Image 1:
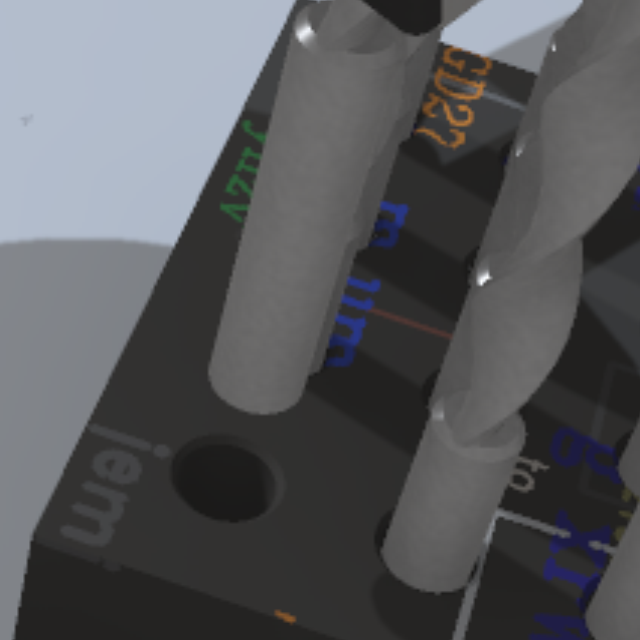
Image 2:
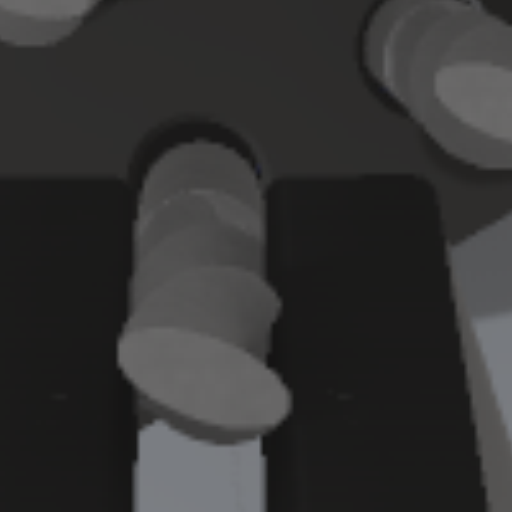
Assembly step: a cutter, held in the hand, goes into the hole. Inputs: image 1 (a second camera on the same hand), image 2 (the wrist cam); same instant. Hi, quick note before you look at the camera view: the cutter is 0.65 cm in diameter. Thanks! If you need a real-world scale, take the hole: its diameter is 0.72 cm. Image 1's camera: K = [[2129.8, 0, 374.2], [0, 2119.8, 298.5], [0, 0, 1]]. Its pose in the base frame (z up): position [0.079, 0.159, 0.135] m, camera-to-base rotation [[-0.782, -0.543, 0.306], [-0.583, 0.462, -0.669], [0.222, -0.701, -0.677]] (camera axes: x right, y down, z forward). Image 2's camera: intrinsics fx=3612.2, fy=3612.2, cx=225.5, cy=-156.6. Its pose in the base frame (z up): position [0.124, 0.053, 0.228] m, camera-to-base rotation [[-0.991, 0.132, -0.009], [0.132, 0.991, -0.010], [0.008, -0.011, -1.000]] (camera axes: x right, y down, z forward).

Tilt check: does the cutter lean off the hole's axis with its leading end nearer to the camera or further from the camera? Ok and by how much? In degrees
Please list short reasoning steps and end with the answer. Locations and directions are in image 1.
If it were straight, the cutter would be seen about 44° from end-on
It's seen about 44° from end-on
Its rear end leans 44 - 44 = 0°
Final answer: 0 degrees
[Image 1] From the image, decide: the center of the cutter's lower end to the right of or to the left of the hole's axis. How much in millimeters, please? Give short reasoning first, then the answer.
Leading end at [254, 384], hole at [227, 477]
Gap along the axis ≈ 10.1 mm
Pushed straight in, it lands at [228, 479]
Its miss has a component of 1.2 px to the right
Scale that way ≈ 14.1 px/mm
Offset = 1.2 / 14.1 = 0.1 mm
Final answer: right, 0.1 mm
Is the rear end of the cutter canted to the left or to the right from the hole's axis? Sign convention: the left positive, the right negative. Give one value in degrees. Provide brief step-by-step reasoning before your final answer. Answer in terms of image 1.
Leading end at [254, 384]
30 mm back along its center line: [348, 39]
If it were straight, that would be at [349, 38]
The difference has a component of 1.0 px to the left
At about 17.19 px/mm, that's 1.0 / 17.19 = 0.1 mm
Its rear end leans asin(0.1 / 30) = 0° that way
Final answer: 0
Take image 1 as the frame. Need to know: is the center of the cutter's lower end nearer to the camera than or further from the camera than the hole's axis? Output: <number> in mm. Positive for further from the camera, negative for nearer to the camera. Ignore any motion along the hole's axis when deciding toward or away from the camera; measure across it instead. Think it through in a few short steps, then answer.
Leading end at [254, 384], hole at [227, 477]
Gap along the axis ≈ 10.1 mm
Pushed straight in, it lands at [228, 479]
Its miss has a component of 1.4 px nearer to the camera
Scale that way ≈ 10.54 px/mm
Offset = 1.4 / 10.54 = 0.1 mm
Final answer: -0.1
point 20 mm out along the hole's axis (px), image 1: [282, 279]
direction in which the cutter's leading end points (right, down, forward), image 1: [-0.22, 0.70, 0.68]
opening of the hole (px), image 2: [198, 184]
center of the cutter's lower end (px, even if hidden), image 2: [201, 200]
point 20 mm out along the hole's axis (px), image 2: [198, 216]
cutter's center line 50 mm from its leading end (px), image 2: [202, 312]
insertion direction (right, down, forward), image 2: [-0.01, 0.01, 1.00]
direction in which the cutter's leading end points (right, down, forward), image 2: [-0.01, 0.01, 1.00]
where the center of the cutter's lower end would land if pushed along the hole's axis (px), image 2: [201, 185]
